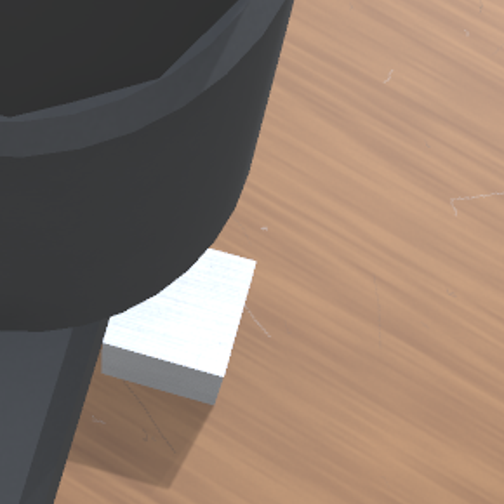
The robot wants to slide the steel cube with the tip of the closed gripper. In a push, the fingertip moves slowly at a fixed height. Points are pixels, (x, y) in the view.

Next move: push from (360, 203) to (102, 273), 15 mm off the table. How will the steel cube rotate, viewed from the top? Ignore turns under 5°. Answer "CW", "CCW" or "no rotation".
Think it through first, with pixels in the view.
In the view, it goes mostly left.
The center of mass is at (176, 319).
The push's line passes above the center of mass.
Pushing left, above the center of mass, turns it counterclockwise.
Answer: CCW
